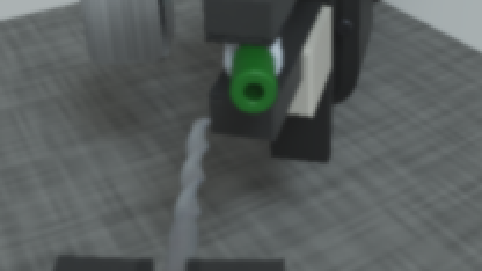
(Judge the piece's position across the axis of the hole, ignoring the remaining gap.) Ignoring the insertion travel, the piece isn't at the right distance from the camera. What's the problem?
It's too close to the camera.

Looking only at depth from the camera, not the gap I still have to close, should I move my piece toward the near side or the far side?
Toward the far side.

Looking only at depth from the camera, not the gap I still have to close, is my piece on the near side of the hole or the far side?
It's on the near side.

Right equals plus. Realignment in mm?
8.7 mm
